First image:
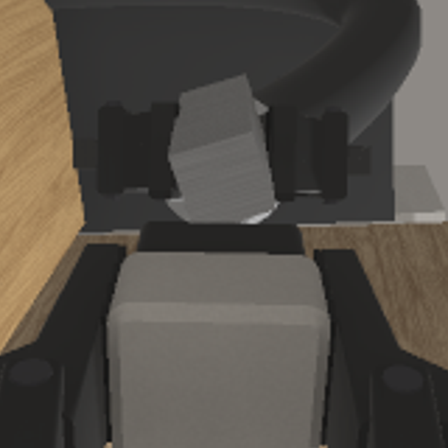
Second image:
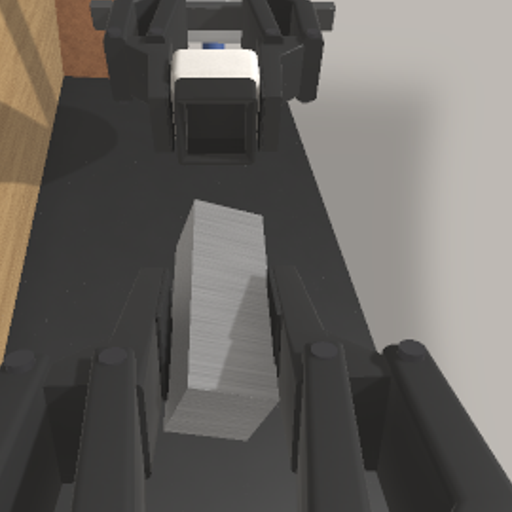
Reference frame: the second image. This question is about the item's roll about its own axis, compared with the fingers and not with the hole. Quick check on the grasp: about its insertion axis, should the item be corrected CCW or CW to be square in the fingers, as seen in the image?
CCW
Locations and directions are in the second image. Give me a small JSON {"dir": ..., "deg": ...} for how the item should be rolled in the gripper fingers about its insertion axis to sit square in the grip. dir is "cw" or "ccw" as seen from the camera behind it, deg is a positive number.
{"dir": "ccw", "deg": 19}
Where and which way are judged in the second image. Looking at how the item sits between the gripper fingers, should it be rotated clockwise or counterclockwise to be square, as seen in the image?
Counterclockwise
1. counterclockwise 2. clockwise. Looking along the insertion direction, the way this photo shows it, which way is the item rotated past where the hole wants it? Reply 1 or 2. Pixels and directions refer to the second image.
2
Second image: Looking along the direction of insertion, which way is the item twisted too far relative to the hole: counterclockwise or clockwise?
clockwise
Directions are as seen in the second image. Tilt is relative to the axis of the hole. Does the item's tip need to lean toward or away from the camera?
It needs to lean toward the camera.
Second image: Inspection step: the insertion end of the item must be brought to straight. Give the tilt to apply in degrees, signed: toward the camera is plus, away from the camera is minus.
2°
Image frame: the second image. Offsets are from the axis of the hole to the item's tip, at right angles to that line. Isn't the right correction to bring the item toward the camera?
Yes
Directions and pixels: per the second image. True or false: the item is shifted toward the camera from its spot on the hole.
False
